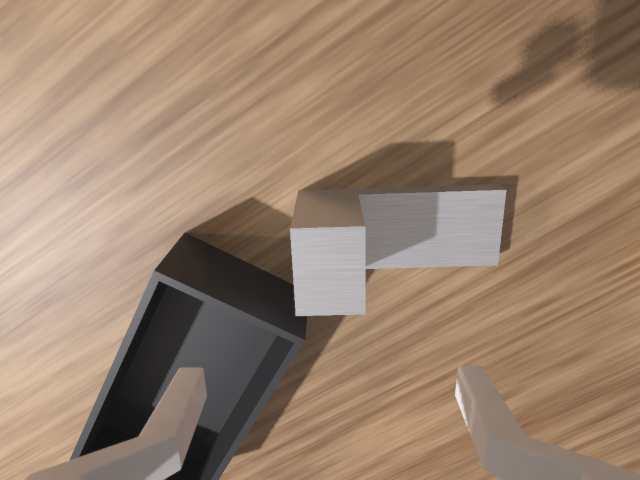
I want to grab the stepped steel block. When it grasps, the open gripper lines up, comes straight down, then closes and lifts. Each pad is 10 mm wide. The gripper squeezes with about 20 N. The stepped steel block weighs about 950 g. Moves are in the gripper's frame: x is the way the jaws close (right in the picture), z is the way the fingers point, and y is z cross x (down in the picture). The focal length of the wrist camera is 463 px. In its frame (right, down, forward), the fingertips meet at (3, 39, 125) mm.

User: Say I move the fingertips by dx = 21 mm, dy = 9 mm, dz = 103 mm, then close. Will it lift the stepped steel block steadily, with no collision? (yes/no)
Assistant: no
